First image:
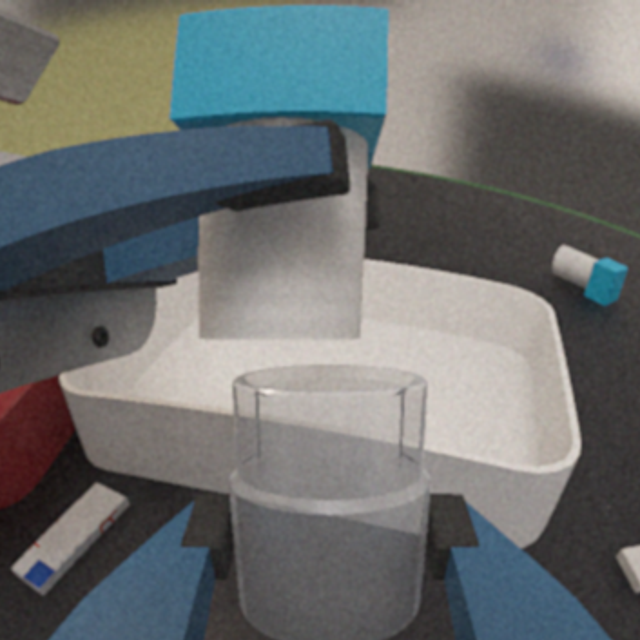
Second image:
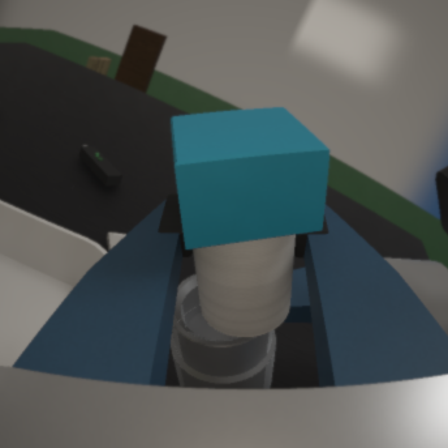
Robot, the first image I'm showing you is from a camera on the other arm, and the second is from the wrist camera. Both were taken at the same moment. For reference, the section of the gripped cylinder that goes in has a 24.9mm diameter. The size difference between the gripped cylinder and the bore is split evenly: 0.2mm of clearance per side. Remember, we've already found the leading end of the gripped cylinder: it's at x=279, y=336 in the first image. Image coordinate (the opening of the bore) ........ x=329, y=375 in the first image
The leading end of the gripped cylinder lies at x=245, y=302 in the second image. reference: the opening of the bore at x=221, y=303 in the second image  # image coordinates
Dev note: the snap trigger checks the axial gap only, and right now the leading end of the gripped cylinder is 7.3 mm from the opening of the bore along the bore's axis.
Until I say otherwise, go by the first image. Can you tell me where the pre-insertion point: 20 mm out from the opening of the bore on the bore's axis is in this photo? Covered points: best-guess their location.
x=329, y=258
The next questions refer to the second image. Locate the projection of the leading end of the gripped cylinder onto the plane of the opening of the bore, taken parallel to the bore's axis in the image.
x=245, y=319
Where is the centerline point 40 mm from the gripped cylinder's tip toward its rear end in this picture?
x=241, y=171
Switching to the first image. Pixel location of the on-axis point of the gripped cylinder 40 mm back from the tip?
x=287, y=96
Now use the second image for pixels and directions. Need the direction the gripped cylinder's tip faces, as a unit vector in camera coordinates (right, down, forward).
[0.03, 0.83, 0.56]
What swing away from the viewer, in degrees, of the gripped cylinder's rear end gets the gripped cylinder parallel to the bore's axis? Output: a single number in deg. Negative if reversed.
-1
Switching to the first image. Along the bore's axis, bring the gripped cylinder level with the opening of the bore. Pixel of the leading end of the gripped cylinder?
x=280, y=381
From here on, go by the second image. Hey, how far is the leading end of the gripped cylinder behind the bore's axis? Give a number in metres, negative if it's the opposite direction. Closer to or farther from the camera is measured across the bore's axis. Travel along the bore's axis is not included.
-0.007
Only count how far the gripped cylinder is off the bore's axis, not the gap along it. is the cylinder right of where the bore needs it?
yes
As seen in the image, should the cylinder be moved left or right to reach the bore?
Left
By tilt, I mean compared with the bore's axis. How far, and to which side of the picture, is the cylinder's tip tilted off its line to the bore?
2° to the right
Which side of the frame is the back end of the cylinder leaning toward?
Left
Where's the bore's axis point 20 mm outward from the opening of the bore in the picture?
x=218, y=252
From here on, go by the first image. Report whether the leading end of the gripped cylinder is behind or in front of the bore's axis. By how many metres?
in front, 0.005 m
